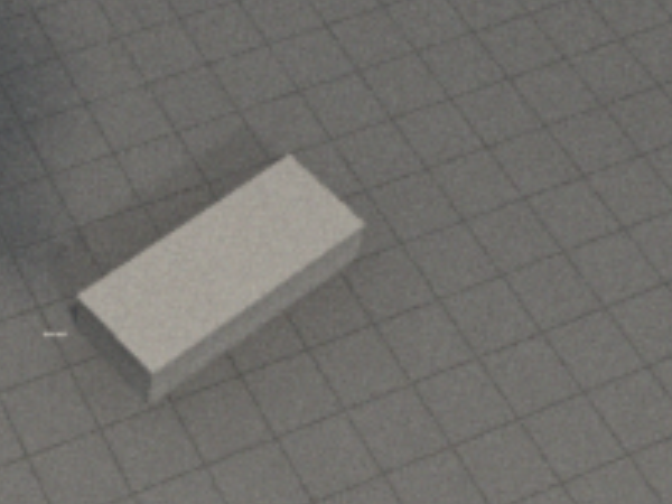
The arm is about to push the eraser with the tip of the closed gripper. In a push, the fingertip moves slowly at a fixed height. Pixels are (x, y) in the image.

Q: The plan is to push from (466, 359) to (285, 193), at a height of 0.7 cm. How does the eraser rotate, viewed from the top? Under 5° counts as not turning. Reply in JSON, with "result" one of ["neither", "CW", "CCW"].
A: {"result": "CCW"}
